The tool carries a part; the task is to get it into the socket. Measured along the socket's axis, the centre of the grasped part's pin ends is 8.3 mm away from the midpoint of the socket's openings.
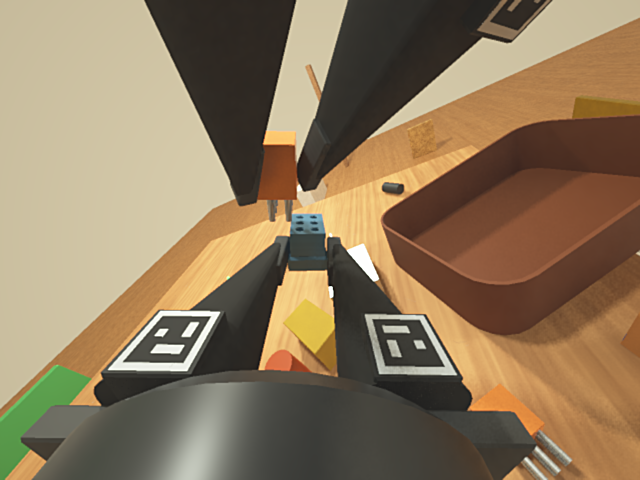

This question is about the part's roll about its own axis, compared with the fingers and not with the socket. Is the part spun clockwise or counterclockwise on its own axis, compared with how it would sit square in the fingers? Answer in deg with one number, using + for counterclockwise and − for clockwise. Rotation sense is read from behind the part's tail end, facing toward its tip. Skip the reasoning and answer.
-28
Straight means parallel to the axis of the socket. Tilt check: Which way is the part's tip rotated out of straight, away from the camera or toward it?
The tip is rotated 7° away from the camera.
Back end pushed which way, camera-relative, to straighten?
Away from the camera.
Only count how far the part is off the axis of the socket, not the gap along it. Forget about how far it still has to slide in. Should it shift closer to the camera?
No
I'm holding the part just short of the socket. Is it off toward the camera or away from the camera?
It's off toward the camera.
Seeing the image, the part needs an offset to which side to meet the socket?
The right
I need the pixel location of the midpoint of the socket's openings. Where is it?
(307, 222)
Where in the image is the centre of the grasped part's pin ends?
(281, 212)
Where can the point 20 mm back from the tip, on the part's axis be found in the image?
(278, 174)
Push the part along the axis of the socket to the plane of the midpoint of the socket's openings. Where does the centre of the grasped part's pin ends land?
(282, 226)
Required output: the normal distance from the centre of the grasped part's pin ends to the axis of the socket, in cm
1.4
